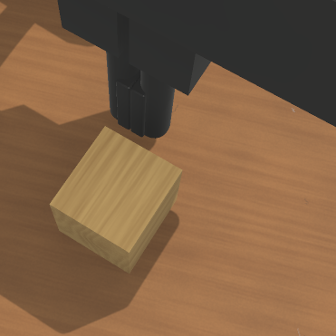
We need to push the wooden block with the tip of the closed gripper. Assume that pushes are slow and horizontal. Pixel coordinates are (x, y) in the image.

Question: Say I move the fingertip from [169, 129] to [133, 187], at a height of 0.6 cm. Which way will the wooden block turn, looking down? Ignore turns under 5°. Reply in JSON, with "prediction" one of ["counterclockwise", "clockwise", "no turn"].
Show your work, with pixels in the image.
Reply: In the image, it goes mostly down.
The center of mass is at [117, 201]. Projected to the push's height, it's at [118, 210].
The push's line passes through the center of mass.
Pushing down, through the center of mass, slides it with almost no turn.
Answer: {"prediction": "no turn"}
